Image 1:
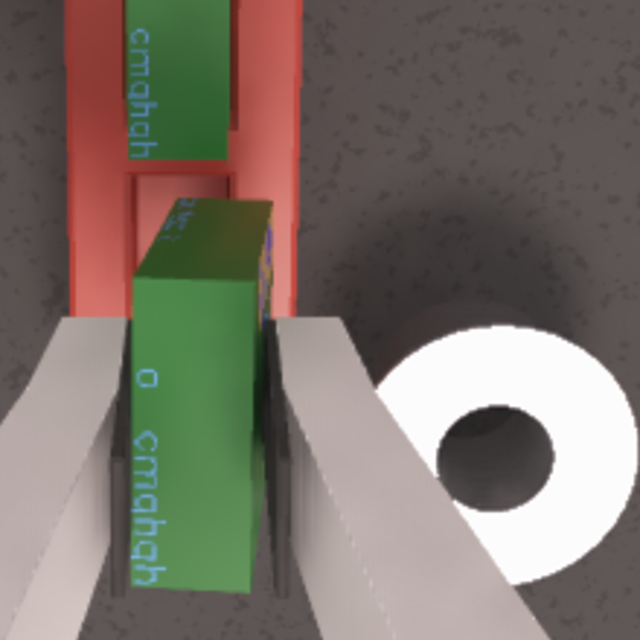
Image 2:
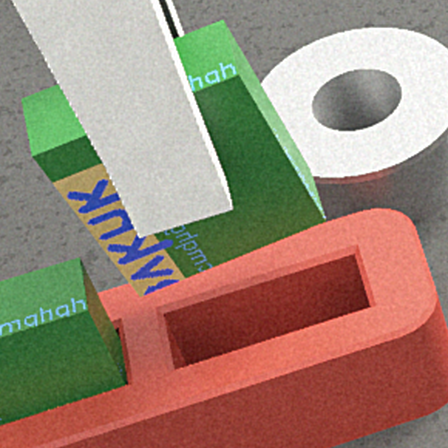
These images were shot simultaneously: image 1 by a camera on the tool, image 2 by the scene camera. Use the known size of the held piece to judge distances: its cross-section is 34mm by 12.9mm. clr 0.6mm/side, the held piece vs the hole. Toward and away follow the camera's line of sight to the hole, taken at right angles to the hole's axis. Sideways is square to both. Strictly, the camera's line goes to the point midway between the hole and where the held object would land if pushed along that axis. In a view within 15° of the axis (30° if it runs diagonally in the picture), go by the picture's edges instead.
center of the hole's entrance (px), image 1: [180, 293]
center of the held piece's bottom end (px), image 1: [224, 322]
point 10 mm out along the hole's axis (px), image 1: [179, 322]
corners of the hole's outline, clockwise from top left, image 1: [130, 178], [230, 178], [227, 405], [132, 405]
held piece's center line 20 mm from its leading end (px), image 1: [210, 371]
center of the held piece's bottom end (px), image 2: [226, 232]
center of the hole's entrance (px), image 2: [265, 306]
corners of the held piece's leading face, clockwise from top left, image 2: [128, 242], [310, 168], [326, 222], [140, 297]
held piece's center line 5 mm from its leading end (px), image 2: [215, 216]
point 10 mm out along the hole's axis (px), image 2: [250, 269]
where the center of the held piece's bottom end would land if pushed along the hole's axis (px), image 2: [248, 286]
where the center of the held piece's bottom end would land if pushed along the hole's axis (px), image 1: [222, 281]
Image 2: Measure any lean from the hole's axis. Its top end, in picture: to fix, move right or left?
right
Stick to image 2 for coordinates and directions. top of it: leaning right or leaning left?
left
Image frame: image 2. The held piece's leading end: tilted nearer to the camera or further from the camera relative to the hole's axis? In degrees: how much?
5 deg further
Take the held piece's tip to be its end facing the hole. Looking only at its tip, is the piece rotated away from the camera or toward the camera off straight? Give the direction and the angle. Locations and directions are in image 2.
Away from the camera, 5°
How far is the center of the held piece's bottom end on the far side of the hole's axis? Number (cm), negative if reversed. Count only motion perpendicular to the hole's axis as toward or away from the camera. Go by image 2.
0.63
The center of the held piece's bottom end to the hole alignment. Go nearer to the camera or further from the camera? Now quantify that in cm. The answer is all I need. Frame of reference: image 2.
0.63 cm nearer
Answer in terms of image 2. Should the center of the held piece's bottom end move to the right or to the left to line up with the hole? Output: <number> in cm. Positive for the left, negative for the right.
-0.14
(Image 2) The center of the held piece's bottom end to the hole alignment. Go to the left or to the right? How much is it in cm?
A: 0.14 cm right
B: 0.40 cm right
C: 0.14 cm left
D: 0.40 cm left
A
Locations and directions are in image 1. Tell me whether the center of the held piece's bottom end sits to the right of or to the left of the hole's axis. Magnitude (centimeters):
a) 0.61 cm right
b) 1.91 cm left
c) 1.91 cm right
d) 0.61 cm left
a
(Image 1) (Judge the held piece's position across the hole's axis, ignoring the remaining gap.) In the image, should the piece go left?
Yes
